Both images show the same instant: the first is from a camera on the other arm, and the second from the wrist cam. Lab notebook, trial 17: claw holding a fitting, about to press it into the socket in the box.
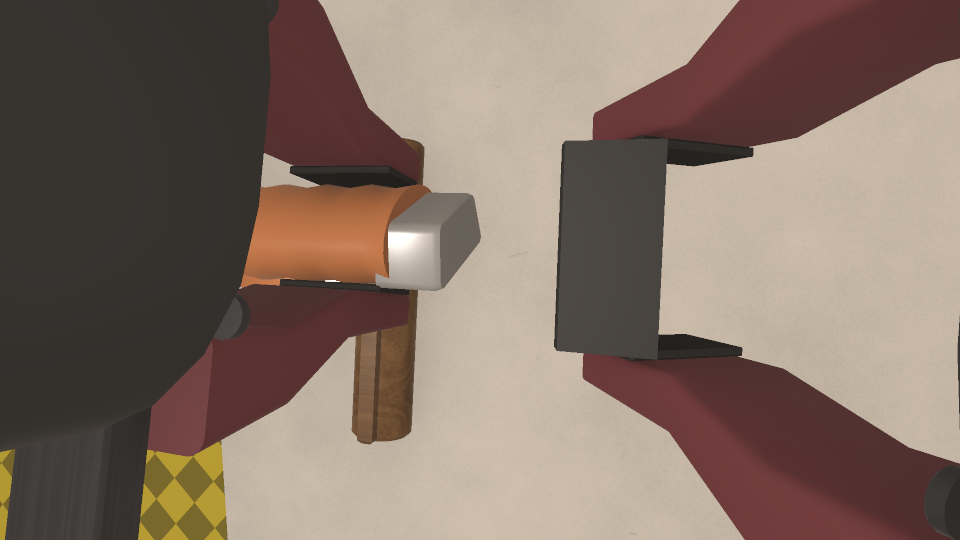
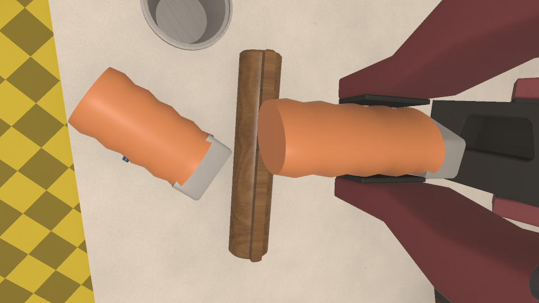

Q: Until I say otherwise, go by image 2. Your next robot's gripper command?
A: Roll the fitting 22 deg anticlockwise, as seen from its rear end. Shift the fitting 2.7 mm toward the top of the picture and 2.5 mm toward the viewer. Then push it straight in.

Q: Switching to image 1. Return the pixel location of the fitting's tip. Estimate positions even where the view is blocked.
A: (460, 236)

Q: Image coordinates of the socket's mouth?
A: (575, 224)

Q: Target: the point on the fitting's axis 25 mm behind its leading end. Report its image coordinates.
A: (354, 233)

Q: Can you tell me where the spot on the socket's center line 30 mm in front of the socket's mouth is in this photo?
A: (431, 221)

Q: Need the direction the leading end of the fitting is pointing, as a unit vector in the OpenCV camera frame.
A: [0.96, 0.05, -0.29]

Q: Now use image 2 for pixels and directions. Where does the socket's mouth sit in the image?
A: (491, 135)

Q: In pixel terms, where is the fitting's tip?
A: (434, 141)

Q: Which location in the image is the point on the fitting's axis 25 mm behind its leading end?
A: (375, 139)

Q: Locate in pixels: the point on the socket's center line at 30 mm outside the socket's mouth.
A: (427, 132)

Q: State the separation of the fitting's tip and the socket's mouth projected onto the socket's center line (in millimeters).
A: 24.1

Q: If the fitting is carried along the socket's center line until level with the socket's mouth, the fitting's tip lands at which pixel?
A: (484, 142)

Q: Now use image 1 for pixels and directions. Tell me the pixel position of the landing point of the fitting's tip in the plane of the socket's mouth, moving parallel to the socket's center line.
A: (576, 239)
